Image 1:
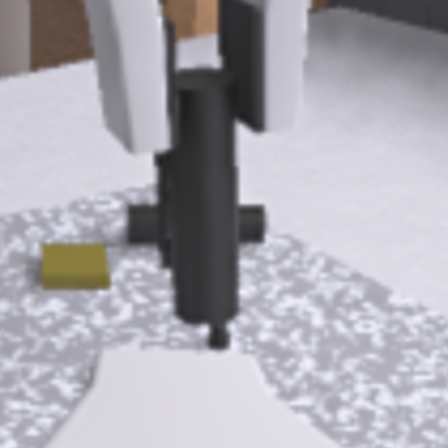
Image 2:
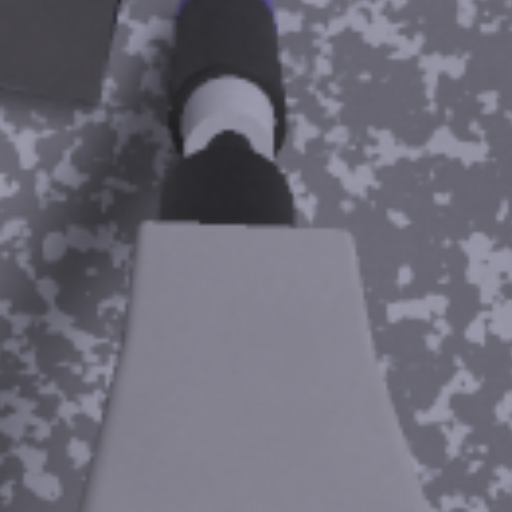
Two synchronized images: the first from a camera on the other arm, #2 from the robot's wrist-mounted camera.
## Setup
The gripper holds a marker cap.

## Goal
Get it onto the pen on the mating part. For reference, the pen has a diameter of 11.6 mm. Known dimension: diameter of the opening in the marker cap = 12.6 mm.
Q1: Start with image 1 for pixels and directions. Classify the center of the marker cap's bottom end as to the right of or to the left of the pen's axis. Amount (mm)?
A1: Left, 3 mm

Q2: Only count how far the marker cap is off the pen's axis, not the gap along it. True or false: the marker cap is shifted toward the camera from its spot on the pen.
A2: True

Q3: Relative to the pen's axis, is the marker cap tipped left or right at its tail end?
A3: Left
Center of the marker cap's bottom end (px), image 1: [206, 311]
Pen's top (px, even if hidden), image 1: [220, 313]
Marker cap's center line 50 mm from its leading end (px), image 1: [200, 99]
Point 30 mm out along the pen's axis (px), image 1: [227, 189]
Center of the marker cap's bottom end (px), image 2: [226, 207]
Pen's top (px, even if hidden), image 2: [229, 177]
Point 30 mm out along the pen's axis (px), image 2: [232, 277]
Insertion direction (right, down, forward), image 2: [-0.01, -0.18, 0.98]
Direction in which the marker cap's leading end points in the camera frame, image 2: [0.00, -0.25, 0.97]
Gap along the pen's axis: 1 mm
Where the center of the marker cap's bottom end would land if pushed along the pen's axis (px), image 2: [226, 205]
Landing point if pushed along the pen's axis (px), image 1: [206, 314]
